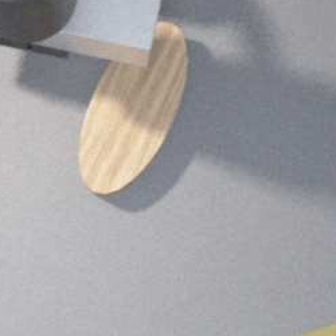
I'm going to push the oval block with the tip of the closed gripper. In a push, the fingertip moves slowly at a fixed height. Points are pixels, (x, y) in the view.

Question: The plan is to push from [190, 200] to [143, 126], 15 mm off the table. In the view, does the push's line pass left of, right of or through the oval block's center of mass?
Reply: Through it

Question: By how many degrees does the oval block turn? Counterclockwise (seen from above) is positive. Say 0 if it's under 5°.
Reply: 0
